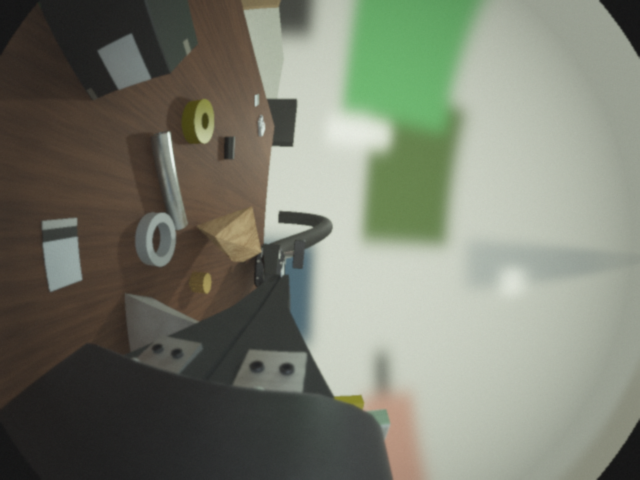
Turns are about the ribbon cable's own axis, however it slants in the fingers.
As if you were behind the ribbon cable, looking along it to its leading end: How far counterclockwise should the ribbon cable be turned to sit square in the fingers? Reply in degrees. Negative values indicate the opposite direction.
4

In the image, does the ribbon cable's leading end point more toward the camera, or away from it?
Away

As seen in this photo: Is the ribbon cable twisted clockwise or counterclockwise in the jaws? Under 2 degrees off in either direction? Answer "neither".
Clockwise

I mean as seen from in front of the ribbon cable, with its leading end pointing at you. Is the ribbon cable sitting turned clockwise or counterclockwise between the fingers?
Counterclockwise
